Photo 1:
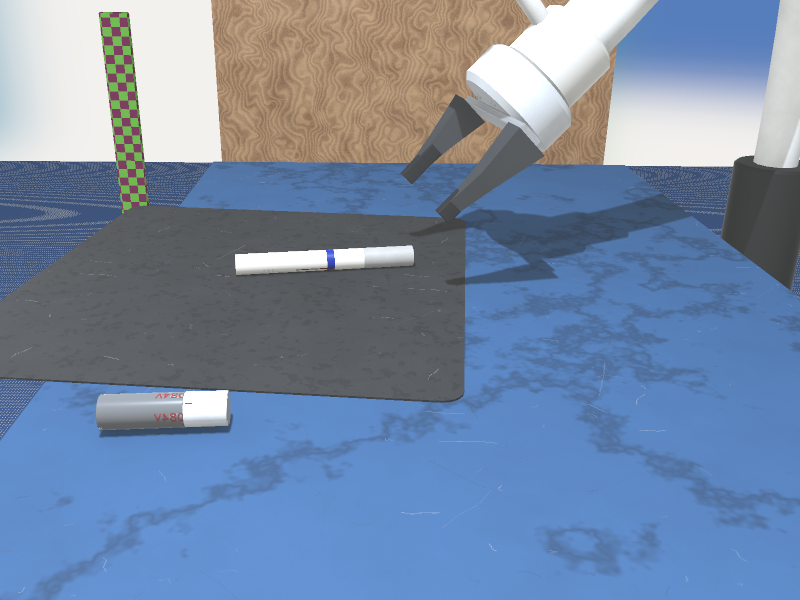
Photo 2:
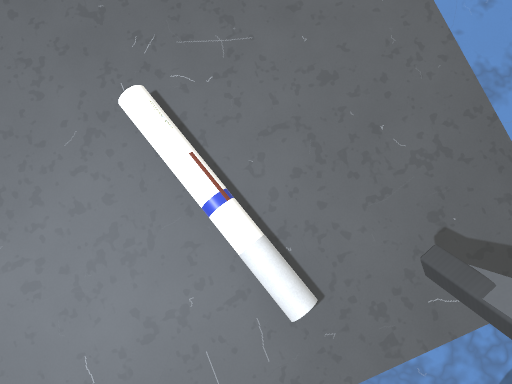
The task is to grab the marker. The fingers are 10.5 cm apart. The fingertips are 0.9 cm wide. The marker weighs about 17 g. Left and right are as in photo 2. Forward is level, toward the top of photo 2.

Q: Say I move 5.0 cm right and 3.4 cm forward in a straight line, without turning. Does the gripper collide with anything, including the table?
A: No
